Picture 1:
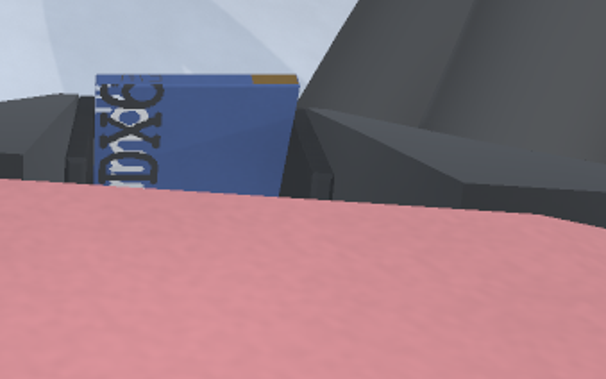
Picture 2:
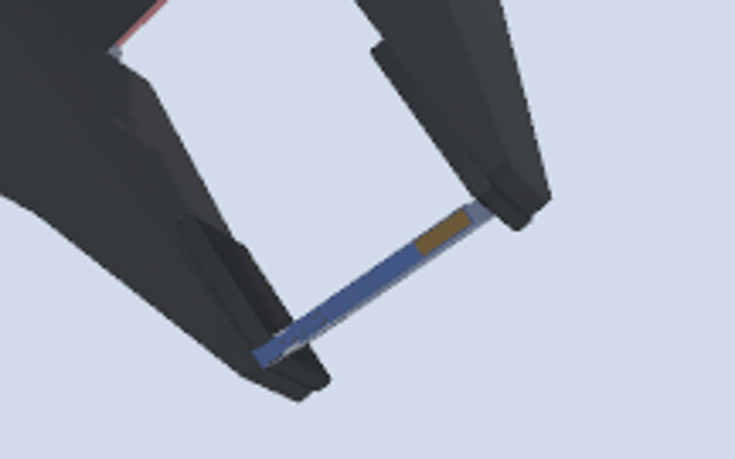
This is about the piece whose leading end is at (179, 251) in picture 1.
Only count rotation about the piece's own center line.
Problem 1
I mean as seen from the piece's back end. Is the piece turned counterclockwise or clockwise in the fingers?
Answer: Counterclockwise
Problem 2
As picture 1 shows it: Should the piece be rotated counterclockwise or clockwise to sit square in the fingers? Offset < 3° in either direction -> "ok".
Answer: Clockwise
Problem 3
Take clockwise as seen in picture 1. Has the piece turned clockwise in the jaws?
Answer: No
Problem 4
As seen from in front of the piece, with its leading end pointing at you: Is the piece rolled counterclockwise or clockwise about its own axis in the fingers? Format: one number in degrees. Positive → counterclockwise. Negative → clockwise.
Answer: -5
